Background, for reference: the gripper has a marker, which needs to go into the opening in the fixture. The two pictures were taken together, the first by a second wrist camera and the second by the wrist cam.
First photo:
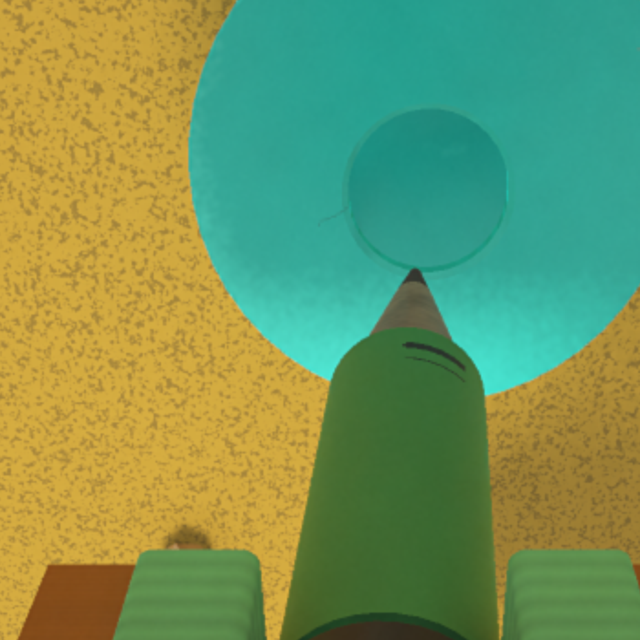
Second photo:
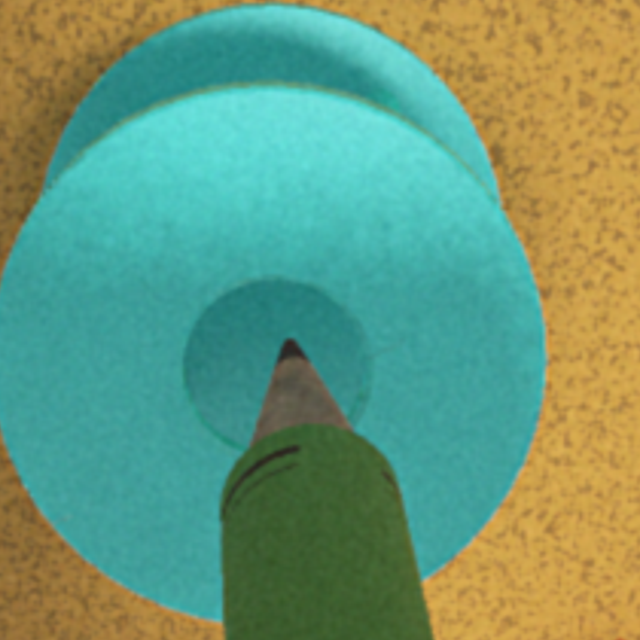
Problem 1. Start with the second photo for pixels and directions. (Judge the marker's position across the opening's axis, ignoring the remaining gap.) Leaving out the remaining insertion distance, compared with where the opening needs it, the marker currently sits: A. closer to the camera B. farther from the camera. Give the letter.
A
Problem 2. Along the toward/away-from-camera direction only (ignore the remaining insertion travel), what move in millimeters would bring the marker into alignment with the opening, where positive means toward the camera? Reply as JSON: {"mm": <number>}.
{"mm": -7.6}
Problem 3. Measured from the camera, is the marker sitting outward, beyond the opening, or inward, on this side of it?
Inward
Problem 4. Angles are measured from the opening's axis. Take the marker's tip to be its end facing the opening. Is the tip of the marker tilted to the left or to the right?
The tip is tilted to the left.
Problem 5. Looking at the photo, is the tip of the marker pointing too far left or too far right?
It's pointing too far left.
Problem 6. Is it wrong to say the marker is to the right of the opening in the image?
No
